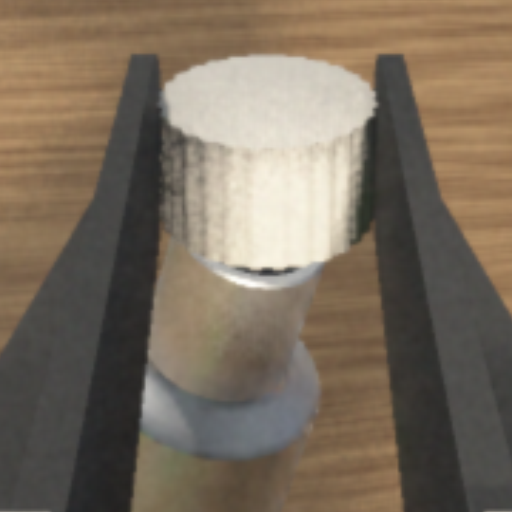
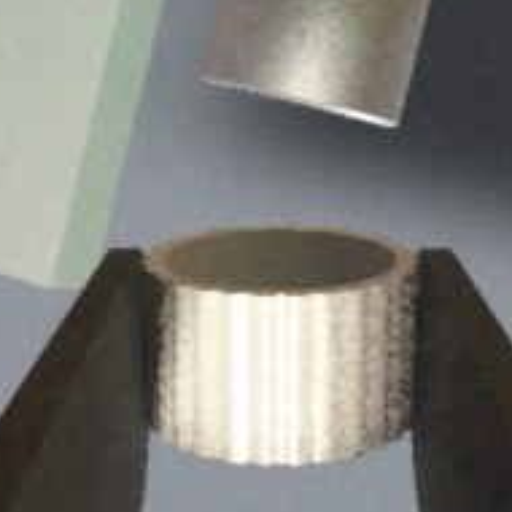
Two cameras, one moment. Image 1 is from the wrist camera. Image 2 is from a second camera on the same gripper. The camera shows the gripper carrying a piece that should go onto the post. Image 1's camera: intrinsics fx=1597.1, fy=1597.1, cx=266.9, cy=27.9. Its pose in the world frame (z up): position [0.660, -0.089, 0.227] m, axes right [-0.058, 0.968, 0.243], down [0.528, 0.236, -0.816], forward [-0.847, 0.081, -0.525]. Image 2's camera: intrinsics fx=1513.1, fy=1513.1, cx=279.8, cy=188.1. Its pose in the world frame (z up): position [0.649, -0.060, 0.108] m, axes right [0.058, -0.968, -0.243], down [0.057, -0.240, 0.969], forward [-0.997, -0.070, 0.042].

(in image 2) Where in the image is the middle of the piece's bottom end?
(280, 257)
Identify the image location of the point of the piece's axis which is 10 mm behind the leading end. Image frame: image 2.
(280, 370)
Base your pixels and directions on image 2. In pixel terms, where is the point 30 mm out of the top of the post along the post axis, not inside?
(220, 415)
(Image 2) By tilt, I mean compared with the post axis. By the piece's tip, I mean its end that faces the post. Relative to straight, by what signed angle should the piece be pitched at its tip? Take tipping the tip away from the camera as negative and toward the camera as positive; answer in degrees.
-10°
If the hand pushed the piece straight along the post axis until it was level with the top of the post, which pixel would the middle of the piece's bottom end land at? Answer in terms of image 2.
(318, 106)
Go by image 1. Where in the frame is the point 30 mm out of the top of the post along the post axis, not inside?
(317, 29)
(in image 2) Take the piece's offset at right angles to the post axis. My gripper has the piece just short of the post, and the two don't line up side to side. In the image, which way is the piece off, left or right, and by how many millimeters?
Right, 1.8 mm
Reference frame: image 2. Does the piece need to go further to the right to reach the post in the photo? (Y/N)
N
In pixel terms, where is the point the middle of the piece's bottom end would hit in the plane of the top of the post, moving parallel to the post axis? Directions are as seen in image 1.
(239, 300)
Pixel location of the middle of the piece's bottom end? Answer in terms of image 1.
(267, 212)
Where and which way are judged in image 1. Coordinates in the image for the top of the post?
(253, 231)
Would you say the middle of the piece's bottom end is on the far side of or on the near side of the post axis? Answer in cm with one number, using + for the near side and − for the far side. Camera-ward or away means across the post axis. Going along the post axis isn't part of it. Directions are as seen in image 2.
1.25
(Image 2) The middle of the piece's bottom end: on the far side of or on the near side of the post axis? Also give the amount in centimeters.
near side, 1.25 cm
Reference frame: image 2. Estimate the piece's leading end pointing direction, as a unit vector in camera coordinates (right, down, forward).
[0.00, -0.98, -0.21]
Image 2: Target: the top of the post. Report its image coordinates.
(298, 103)
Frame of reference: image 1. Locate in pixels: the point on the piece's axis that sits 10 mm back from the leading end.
(267, 131)
